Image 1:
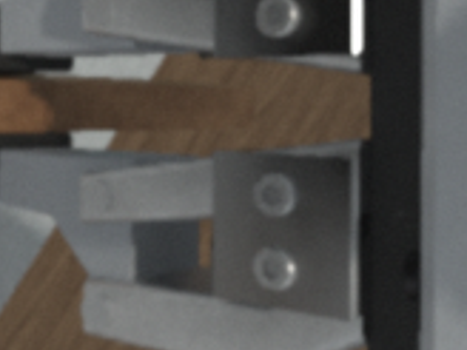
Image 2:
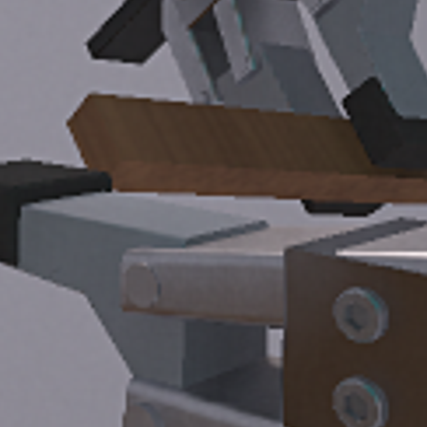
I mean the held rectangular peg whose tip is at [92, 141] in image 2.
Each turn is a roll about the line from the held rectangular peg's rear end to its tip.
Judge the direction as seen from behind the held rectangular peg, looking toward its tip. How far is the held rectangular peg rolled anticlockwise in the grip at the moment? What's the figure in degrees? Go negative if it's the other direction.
-7
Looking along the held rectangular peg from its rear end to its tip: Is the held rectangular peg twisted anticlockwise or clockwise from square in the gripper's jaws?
Clockwise
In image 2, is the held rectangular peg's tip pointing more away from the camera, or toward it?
Toward
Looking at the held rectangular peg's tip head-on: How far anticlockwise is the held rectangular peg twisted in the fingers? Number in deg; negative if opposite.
+7
